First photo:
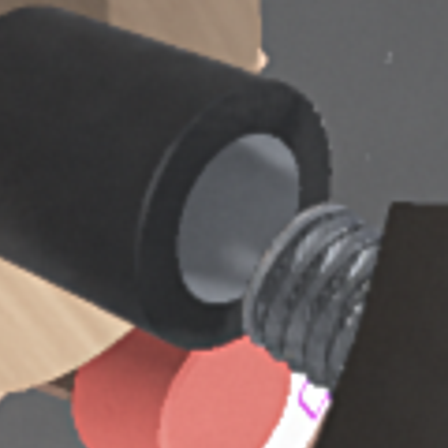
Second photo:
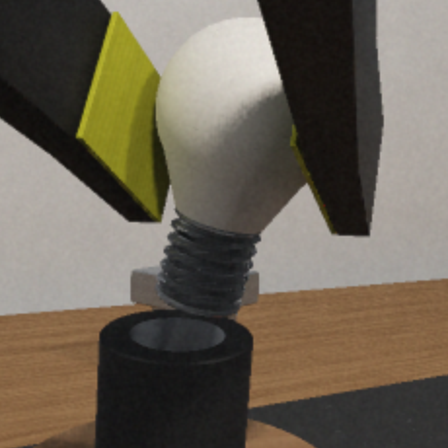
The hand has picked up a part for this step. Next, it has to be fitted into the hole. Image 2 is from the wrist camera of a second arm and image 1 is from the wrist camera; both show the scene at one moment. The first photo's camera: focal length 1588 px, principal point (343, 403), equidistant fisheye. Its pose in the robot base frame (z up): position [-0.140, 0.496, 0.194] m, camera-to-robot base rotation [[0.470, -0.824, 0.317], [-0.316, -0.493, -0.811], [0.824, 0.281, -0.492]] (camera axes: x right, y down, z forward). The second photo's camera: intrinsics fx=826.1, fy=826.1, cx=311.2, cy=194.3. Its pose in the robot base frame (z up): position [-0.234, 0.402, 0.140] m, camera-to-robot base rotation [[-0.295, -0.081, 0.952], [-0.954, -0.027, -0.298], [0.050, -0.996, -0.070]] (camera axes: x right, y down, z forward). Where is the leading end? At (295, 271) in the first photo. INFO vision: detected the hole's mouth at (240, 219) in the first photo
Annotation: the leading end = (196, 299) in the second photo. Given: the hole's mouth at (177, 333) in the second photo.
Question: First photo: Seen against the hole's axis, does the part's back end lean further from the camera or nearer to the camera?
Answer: further

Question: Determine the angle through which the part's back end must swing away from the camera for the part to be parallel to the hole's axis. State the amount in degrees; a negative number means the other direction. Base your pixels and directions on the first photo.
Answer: -8

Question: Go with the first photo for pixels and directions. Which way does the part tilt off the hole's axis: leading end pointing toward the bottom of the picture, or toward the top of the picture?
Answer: up

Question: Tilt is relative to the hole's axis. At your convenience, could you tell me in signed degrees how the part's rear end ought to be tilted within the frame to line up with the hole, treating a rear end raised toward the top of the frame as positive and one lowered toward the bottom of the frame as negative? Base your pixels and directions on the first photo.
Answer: +9°

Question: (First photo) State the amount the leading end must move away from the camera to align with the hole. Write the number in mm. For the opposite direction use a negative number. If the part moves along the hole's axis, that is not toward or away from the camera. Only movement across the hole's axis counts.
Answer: -2.2

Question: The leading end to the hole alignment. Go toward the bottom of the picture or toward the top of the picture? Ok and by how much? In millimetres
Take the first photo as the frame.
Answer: up, 2.7 mm

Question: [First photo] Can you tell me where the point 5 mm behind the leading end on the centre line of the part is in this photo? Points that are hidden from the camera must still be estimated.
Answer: (332, 297)

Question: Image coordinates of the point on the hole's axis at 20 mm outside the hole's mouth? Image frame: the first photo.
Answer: (394, 285)

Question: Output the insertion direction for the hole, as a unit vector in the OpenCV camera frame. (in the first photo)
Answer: [-0.76, -0.38, 0.53]

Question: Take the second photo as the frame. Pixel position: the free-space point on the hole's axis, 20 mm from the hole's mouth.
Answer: (183, 231)

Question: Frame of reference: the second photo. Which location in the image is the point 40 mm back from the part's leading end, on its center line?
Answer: (253, 95)

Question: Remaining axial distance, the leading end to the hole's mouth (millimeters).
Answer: 7.3 mm

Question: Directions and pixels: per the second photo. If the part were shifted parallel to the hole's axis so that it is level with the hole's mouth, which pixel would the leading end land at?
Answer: (194, 336)

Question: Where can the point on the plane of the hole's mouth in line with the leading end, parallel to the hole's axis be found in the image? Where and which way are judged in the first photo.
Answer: (242, 248)
